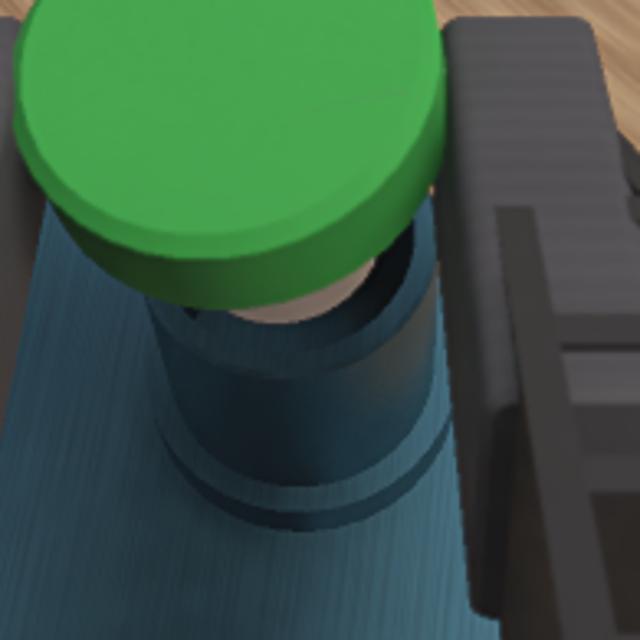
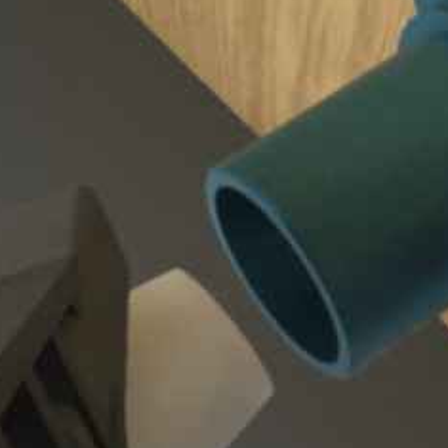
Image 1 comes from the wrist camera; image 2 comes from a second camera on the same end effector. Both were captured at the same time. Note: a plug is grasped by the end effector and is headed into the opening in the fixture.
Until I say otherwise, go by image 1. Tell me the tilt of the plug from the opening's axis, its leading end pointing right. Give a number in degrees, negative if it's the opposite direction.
+6
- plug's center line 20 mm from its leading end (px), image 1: [232, 87]
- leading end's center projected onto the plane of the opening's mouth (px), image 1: [288, 274]
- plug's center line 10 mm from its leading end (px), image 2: [132, 402]
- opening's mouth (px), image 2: [275, 275]
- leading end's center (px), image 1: [282, 229]
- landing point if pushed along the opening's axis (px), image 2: [293, 285]
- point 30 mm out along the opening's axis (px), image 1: [259, 15]
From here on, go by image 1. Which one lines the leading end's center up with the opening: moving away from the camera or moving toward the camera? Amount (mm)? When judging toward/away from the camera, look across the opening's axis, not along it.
away, 3.5 mm
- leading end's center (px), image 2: [222, 332]
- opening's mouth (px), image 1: [285, 231]
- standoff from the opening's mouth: 7.6 mm
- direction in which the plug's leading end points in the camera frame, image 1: [0.14, 0.54, 0.83]
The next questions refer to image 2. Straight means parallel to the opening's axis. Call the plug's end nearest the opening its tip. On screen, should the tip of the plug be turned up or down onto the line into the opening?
down
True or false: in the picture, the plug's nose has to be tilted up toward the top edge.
False
